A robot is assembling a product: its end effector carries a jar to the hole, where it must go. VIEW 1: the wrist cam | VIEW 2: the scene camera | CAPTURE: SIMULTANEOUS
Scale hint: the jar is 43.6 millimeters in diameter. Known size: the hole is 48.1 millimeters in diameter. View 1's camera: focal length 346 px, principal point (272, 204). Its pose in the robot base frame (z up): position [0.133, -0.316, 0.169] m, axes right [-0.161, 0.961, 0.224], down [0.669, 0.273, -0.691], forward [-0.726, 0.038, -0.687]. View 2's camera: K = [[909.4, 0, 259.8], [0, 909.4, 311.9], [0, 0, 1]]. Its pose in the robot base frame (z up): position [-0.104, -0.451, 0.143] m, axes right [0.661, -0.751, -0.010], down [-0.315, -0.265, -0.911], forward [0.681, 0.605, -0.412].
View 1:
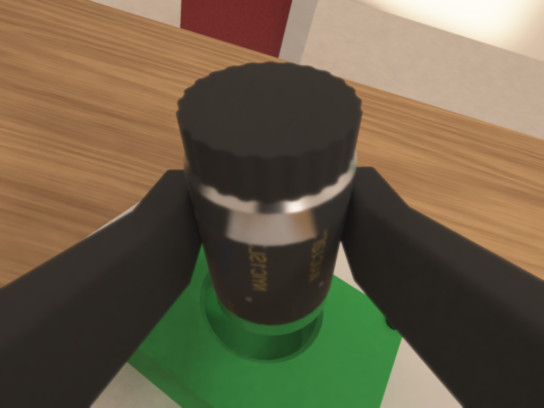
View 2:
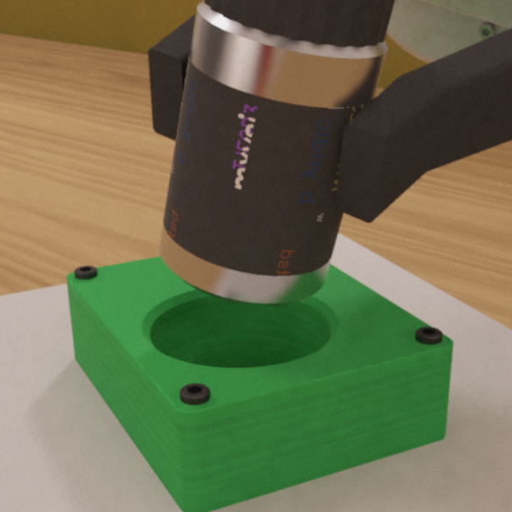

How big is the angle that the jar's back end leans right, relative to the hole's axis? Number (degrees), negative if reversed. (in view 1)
-12
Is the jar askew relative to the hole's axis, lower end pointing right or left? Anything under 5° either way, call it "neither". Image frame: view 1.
Right
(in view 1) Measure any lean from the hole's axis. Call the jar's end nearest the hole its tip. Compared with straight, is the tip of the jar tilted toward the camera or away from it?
The tip is tilted 5° away from the camera.
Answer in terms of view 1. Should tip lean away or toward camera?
toward
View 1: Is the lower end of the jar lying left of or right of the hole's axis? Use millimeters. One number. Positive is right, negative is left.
0.6
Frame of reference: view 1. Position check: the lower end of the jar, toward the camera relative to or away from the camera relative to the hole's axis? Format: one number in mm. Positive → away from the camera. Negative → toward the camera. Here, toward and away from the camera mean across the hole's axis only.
-1.3
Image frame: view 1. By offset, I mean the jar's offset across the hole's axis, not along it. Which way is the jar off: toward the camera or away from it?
Toward the camera, 1.3 mm.
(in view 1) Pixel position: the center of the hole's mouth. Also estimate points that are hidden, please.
(263, 298)
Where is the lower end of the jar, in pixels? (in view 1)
(272, 281)
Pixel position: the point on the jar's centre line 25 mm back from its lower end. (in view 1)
(271, 241)
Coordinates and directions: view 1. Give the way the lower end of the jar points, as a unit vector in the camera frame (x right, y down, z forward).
[0.01, 0.70, 0.72]
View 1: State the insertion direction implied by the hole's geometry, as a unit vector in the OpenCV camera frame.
[-0.22, 0.69, 0.69]
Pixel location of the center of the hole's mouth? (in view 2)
(240, 322)
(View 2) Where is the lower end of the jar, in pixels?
(241, 265)
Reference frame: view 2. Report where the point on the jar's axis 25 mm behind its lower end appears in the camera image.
(260, 176)
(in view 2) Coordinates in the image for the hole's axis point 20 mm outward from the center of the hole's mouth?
(238, 250)
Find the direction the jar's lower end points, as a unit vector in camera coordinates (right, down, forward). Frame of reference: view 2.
[-0.20, 0.84, 0.50]
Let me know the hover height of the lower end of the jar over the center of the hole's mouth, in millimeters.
15.5
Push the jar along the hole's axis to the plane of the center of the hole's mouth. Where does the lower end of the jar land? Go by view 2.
(243, 320)
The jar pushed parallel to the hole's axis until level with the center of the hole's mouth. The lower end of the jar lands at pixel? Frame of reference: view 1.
(263, 302)
